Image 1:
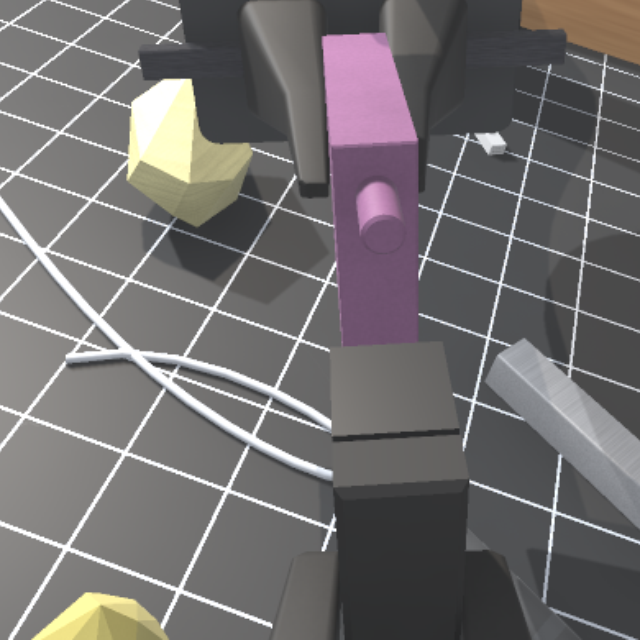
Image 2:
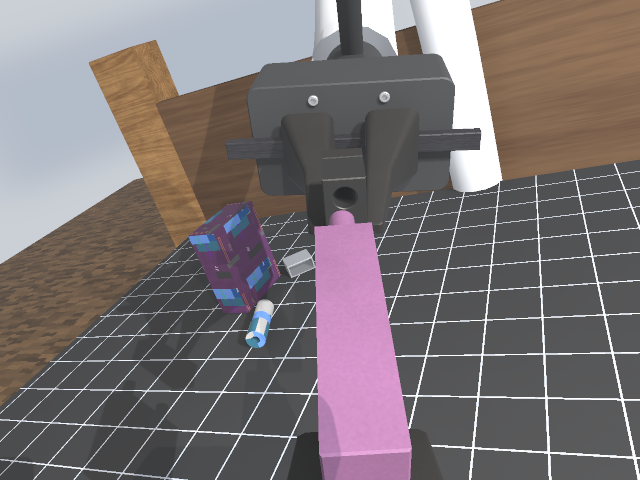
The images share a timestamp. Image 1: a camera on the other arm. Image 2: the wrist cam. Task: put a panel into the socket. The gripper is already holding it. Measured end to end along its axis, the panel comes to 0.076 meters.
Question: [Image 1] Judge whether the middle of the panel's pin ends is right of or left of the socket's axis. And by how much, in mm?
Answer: 1.8 mm right

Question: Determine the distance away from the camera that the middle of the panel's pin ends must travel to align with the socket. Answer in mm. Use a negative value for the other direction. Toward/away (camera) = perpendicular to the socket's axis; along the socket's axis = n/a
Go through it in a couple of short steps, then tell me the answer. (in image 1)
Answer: Image 1: tip at (386,339), socket at (389,485)
Image 2: tip at (345,272), socket at (347,246)
Let g be the gap along the axis, d the offset away from image 1's camera, and s the offset to the right in image 1
s ≈ 1.8 mm
In image 1 it looks 22.9 mm out along the axis: 0.76 g - 0.65 d + 0.01 s = 22.9
In image 2 it looks 7.9 mm out along the axis: 0.57 g + 0.82 d - 0.05 s = 7.9
Solving: g = 24.1 mm, d = -7.0 mm
=> +7.0

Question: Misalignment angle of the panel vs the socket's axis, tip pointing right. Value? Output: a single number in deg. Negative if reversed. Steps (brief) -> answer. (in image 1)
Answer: Tip at (386,339)
50 mm back along its center line: (365,199)
If it were straight, that would be at (370,191)
The difference has a component of 5.5 px left
At about 4.65 px/mm, that's 5.5 / 4.65 = 1.2 mm
Its back end leans asin(1.2 / 50) = 1° that way, so its tip points right
=> +1

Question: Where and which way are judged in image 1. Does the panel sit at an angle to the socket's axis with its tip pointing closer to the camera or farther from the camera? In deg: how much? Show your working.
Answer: Tip at (386,339)
50 mm back along its center line: (365,199)
If it were straight, that would be at (370,191)
The difference has a component of 8.1 px farther from the camera
At about 4.05 px/mm, that's 8.1 / 4.05 = 2.0 mm
Its back end leans asin(2.0 / 50) = 2° that way, so its tip points closer to the camera
=> 2° closer

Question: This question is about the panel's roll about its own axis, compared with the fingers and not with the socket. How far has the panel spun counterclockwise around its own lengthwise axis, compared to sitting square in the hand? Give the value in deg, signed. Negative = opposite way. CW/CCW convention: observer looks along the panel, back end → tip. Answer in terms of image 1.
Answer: 0

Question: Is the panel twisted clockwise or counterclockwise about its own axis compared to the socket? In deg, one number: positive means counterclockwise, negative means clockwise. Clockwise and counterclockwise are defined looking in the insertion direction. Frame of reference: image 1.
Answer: 0
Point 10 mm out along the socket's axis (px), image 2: (348,263)
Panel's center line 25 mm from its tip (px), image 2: (350,333)
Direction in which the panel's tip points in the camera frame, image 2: [-0.02, -0.59, 0.80]
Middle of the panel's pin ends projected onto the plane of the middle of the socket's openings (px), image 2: (342,229)
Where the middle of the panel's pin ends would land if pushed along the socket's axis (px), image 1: (398,449)

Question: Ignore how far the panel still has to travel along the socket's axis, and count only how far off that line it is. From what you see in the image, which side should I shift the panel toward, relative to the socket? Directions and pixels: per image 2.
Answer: The right

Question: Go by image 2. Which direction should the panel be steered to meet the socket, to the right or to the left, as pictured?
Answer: It should be steered to the right.

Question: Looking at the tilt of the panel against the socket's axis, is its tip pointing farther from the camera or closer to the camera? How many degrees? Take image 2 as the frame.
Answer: 2° closer

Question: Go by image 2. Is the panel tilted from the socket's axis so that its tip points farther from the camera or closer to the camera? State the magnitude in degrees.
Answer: 2° closer

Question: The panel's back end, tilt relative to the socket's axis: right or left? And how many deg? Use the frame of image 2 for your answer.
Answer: 1° right
